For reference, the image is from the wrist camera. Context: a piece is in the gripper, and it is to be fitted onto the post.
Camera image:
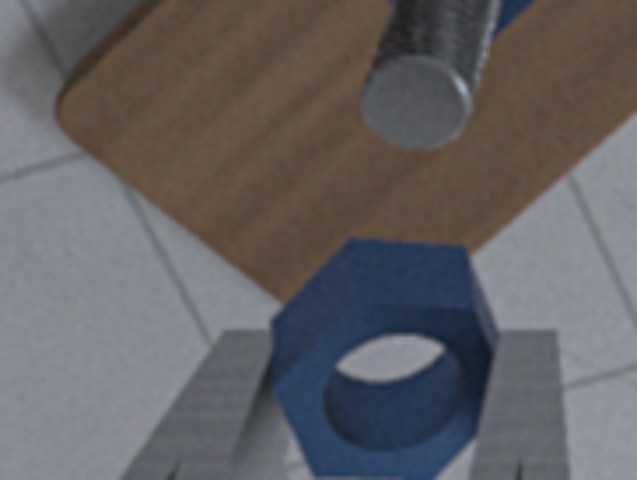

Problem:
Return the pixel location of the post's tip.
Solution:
(414, 105)

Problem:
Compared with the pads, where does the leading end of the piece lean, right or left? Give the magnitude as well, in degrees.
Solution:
14.6 degrees left

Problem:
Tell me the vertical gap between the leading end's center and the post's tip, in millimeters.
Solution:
22.2

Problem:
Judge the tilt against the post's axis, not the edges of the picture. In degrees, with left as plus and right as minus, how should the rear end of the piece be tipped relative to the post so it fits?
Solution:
+13.7°

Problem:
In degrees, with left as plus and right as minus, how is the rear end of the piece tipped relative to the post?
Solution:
-13.7°

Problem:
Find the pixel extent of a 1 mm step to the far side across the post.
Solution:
9.6

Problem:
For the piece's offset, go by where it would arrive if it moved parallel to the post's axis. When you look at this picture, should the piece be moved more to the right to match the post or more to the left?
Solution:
left

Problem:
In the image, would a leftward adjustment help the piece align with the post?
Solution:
Yes

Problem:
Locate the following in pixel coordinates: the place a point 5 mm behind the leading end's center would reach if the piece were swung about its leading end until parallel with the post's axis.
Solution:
(374, 367)

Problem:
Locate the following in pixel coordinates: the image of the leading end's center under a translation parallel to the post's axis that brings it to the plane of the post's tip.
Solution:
(434, 160)

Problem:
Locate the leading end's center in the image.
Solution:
(387, 324)

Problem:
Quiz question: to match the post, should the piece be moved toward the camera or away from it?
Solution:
Toward it
